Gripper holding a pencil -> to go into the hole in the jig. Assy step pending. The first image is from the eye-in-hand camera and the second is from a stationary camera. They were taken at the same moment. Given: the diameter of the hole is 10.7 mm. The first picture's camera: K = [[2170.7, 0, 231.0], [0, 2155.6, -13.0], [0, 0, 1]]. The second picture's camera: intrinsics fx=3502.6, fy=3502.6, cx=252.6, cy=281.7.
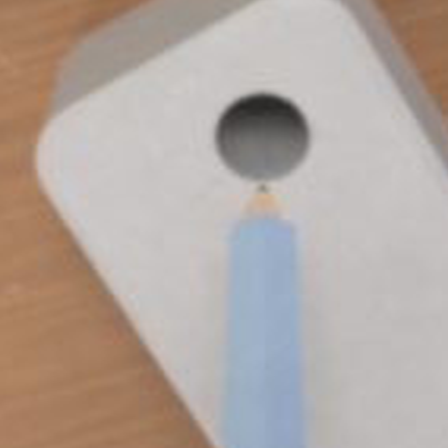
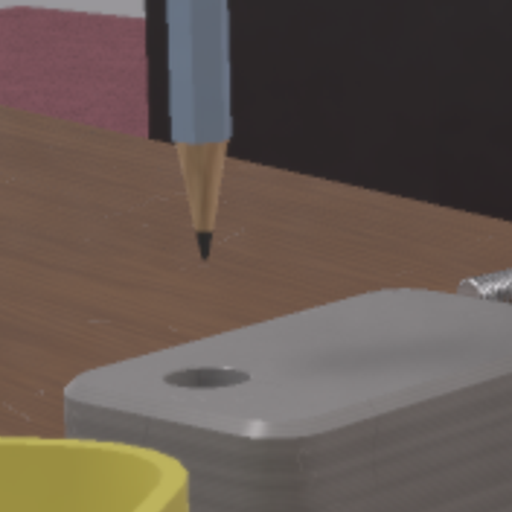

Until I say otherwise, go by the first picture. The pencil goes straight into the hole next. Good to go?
Yes. It's lined up and straight, so push it straight in.
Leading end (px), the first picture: (262, 187)
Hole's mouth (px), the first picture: (262, 138)
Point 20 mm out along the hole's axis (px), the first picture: (263, 204)
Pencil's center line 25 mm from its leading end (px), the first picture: (263, 283)
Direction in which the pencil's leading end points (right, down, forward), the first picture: [0.01, -0.28, 0.96]
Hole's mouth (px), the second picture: (206, 376)
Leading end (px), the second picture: (205, 259)
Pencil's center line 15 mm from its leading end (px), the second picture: (201, 139)
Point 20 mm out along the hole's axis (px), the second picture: (202, 217)
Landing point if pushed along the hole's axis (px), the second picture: (208, 376)
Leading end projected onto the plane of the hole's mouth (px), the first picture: (262, 139)
